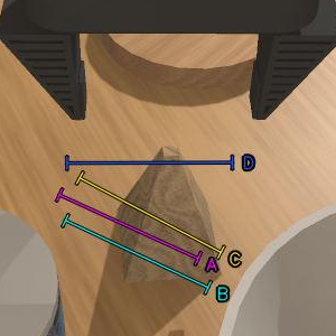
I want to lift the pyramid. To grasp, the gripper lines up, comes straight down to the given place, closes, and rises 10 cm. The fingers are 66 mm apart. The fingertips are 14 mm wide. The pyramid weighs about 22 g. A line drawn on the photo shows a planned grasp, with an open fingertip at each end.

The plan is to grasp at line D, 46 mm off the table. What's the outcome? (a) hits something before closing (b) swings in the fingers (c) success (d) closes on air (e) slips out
c
